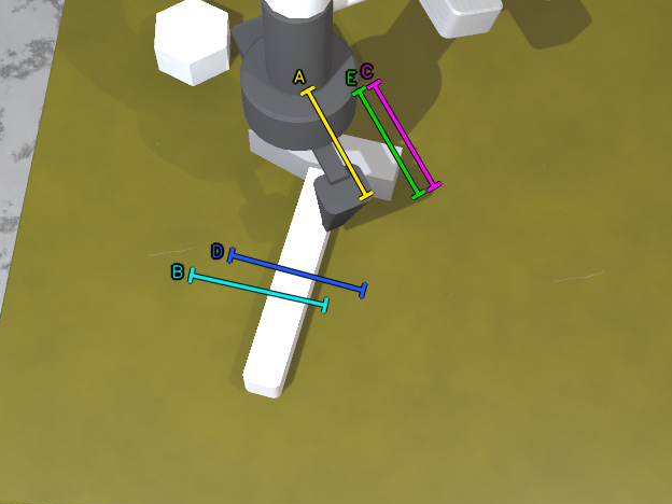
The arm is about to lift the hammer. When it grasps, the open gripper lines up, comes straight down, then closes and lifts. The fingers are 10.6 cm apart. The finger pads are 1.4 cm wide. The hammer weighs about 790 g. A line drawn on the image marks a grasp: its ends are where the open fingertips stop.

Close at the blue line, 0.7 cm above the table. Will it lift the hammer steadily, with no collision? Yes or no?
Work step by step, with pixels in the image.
Open fingertips: [231, 255] and [363, 290]
Way in: clear.
The fingers overlap it by 1.7 cm from their tips.
Width at the pads: 2.7 cm
Once gripped, the pads press on it head-on.
Weight: about 790 g
Center of mass: [333, 171], 8.9 cm horizontally from the middle of where it's gripped
That's more twist than the pads can resist.
Answer: No
